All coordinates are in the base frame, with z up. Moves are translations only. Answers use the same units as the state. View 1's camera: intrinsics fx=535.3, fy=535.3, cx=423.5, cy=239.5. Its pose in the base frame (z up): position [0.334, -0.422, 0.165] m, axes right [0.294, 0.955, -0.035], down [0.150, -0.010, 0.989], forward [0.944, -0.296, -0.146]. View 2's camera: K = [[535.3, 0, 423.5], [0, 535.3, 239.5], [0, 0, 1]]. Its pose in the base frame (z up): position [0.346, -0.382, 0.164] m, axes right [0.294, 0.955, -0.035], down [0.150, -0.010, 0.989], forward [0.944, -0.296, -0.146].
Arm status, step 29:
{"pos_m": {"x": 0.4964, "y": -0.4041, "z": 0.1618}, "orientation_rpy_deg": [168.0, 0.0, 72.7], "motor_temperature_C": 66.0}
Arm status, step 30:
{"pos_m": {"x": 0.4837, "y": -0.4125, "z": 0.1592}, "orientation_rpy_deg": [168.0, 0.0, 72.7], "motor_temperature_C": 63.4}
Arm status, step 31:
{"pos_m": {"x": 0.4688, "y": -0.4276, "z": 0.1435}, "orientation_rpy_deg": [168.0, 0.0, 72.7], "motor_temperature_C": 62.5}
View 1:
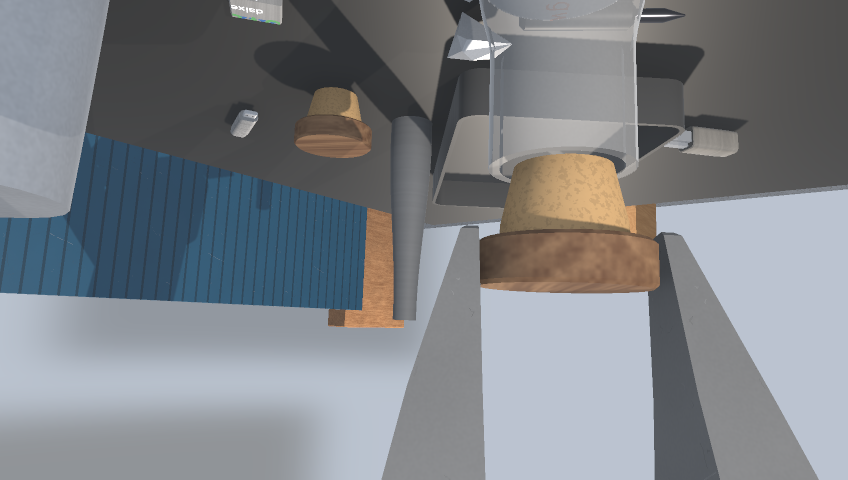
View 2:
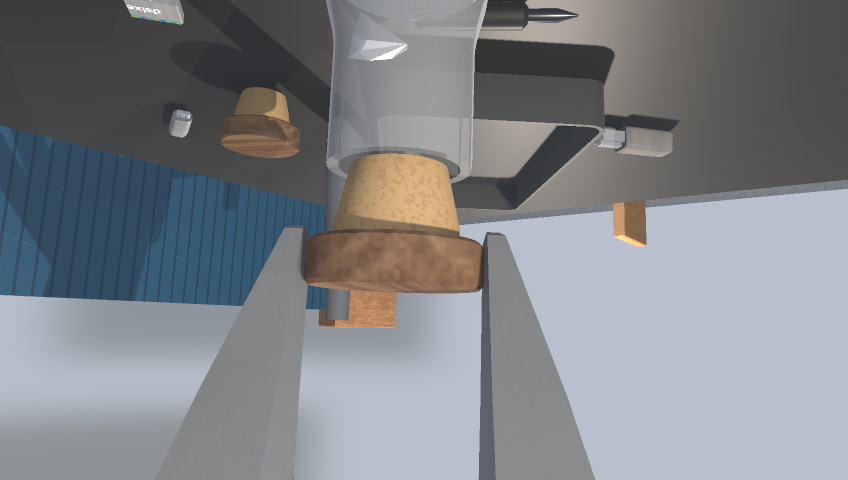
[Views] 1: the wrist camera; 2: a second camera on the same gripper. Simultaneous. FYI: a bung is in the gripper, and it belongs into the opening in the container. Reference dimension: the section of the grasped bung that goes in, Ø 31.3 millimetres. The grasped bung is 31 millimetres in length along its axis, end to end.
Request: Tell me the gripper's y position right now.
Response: -0.4276 m

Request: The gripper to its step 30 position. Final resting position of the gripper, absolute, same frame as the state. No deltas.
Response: {"x": 0.4837, "y": -0.4125, "z": 0.1592}
